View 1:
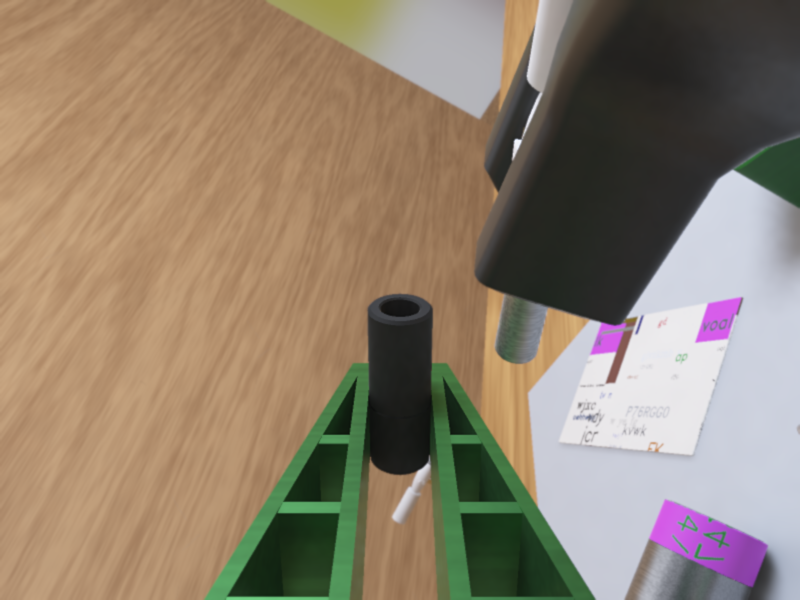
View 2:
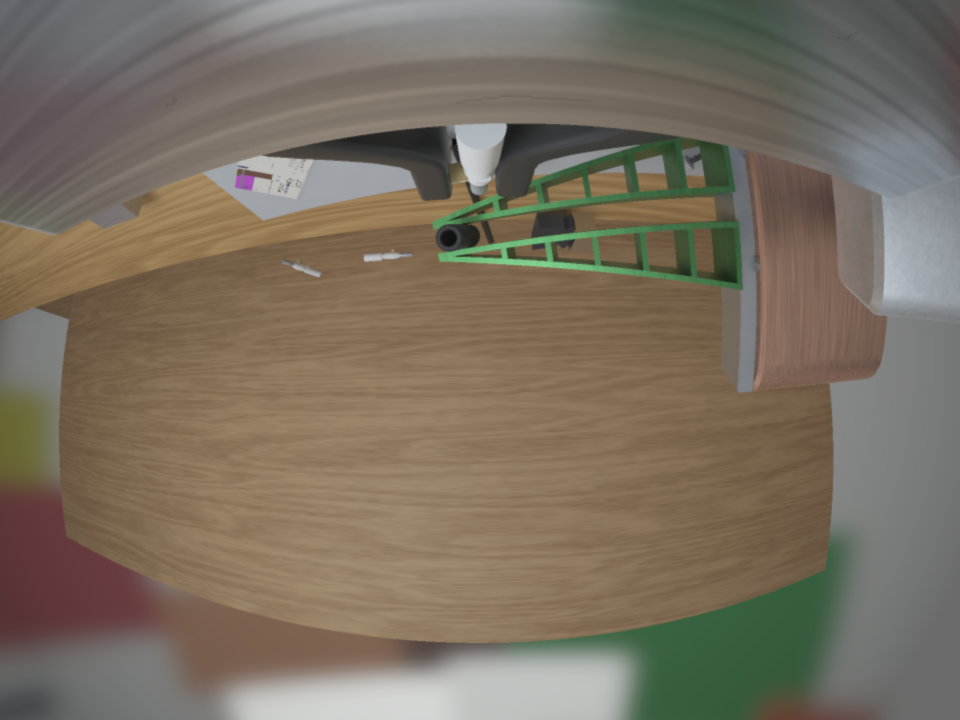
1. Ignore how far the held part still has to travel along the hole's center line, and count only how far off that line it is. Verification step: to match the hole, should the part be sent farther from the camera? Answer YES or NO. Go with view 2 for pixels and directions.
YES

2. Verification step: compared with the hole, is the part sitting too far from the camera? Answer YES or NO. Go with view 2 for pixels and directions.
NO

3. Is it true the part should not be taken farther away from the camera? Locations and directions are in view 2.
No

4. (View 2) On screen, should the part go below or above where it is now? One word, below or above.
below

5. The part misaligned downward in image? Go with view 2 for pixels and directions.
No

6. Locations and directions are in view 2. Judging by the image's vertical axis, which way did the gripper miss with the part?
Up

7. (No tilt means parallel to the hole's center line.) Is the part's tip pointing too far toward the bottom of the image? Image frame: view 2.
Yes

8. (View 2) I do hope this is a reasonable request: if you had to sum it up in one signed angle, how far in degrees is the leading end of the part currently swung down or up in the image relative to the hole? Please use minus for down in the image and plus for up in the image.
-7.2°

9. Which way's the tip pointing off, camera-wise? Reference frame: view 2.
Away from the camera.
